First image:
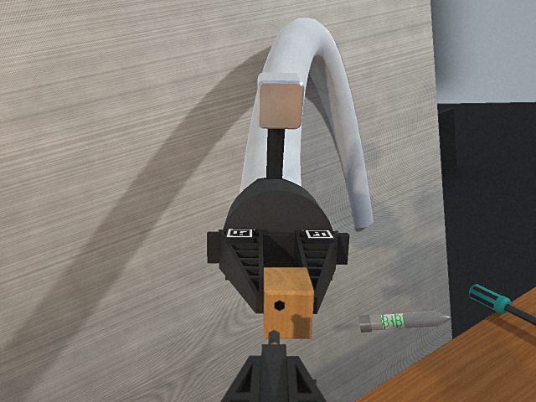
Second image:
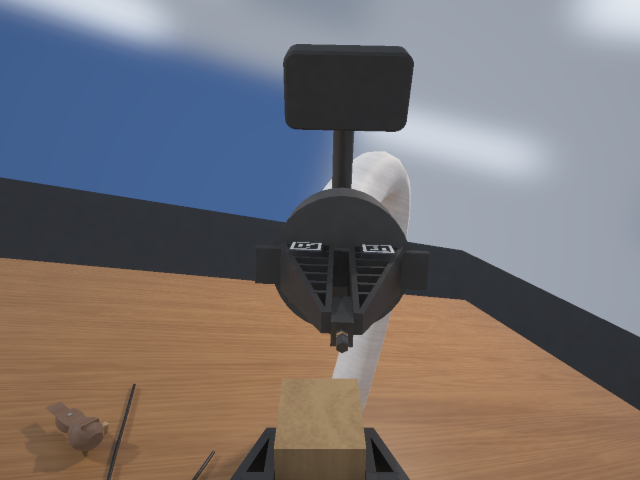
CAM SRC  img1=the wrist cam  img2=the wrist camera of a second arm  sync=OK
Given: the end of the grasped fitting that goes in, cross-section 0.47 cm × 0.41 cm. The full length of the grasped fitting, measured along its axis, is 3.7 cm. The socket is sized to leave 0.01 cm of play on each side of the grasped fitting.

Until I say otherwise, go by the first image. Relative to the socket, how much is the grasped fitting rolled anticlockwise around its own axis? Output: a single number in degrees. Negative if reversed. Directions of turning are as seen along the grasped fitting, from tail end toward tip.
+1.4
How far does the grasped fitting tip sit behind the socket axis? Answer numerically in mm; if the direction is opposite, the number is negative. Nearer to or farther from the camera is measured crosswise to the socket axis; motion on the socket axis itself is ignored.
-0.9
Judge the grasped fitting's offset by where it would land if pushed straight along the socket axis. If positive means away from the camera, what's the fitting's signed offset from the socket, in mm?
-0.9 mm
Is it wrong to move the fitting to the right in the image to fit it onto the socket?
No
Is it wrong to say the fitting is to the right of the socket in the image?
Yes
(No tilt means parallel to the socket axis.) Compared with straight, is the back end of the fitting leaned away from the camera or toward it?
Away from the camera
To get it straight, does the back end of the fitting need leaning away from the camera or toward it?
Toward the camera
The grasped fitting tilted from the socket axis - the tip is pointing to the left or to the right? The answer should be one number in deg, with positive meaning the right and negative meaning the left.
+3.2
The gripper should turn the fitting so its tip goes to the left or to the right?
So the tip goes to the left.
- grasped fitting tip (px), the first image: [274, 334]
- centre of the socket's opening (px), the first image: [279, 305]
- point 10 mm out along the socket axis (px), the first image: [281, 318]
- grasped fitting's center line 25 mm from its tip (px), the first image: [273, 392]
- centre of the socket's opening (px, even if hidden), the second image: [334, 393]
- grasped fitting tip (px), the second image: [342, 347]
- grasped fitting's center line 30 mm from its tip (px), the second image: [341, 313]
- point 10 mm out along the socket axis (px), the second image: [333, 371]
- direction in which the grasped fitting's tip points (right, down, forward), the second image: [-0.04, 0.22, -0.98]
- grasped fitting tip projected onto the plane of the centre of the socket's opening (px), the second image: [345, 391]
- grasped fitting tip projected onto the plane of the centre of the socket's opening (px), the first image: [271, 304]
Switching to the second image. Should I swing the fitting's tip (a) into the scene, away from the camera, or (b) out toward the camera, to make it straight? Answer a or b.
a
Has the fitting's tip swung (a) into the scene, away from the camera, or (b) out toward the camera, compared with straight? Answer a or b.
b
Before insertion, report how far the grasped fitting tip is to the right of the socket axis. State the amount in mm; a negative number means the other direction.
+3.3
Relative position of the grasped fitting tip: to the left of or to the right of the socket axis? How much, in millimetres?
right, 3.3 mm
